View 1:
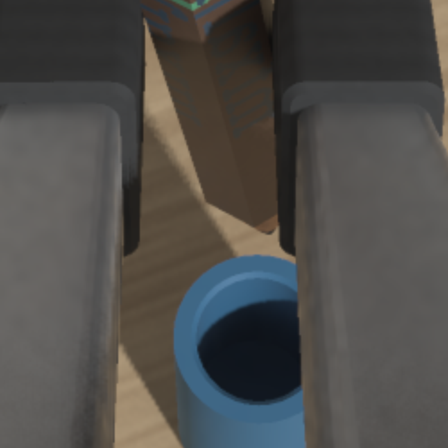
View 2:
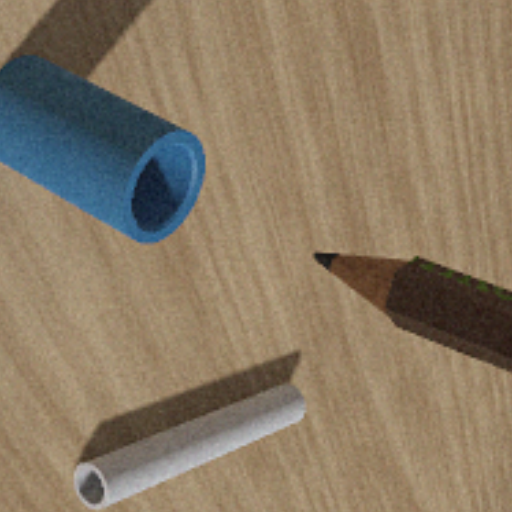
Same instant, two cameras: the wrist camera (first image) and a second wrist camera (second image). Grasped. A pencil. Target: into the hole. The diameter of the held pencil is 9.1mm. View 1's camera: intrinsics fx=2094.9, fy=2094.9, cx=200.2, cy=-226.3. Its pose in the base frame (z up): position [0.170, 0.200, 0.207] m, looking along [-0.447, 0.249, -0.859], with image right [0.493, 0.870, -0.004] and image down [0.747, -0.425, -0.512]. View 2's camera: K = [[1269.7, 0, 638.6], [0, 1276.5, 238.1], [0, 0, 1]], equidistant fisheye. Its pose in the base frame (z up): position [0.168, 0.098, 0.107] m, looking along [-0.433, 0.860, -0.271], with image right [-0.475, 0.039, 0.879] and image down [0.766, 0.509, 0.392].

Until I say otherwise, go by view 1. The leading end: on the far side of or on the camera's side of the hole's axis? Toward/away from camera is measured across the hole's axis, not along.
far side
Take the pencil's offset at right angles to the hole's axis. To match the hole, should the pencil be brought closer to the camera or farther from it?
Closer
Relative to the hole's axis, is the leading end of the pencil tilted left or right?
right
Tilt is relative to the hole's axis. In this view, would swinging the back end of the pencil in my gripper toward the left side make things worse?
Yes
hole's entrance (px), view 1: (258, 337)
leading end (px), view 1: (268, 230)
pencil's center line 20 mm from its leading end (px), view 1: (247, 149)
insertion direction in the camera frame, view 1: [0.00, 0.51, 0.86]
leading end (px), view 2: (315, 255)
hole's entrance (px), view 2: (165, 187)
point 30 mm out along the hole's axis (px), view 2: (336, 278)
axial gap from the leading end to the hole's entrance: 2.5 cm
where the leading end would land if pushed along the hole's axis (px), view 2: (177, 183)
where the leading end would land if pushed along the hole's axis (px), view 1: (262, 311)
